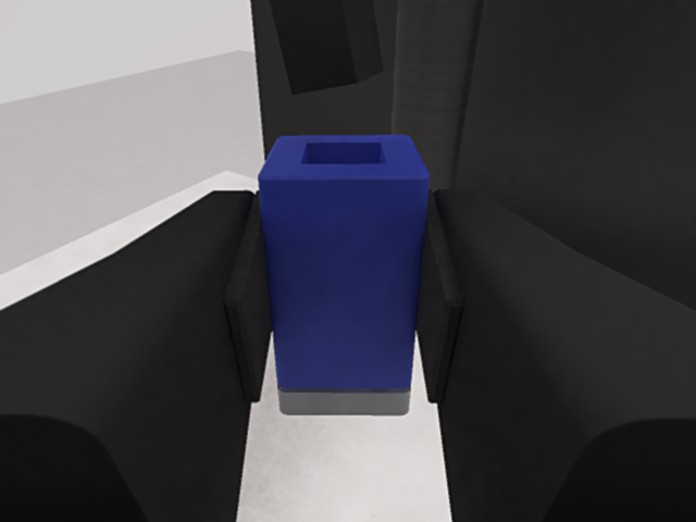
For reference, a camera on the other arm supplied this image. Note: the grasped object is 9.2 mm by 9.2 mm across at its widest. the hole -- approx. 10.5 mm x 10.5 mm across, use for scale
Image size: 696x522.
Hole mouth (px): [343, 152]
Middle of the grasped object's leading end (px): [338, 82]
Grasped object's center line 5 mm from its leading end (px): [330, 41]
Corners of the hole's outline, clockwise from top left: [306, 142], [380, 142], [386, 163], [300, 164]
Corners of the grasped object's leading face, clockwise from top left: [292, 95], [324, 82], [383, 71], [357, 83]
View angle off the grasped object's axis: 85°
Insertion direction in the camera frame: [0.01, 0.88, 0.48]
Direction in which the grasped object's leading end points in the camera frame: [0.21, 0.88, 0.43]
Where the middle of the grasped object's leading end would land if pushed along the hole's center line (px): [339, 145]
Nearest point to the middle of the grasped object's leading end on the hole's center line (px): [343, 87]

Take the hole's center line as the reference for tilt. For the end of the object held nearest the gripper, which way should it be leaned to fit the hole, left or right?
right

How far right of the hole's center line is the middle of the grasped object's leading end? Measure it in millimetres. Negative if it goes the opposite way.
-0.5

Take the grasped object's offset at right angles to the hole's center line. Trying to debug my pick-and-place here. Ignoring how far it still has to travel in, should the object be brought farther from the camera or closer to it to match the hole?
Closer

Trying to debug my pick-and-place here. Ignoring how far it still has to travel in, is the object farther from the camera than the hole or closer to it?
Farther

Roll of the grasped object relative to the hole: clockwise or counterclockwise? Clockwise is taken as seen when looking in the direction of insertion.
Clockwise

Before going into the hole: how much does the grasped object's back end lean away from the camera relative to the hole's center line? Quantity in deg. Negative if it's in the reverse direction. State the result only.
+2

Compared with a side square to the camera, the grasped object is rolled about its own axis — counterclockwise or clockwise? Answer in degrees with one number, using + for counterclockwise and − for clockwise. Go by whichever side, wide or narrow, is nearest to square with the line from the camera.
-26
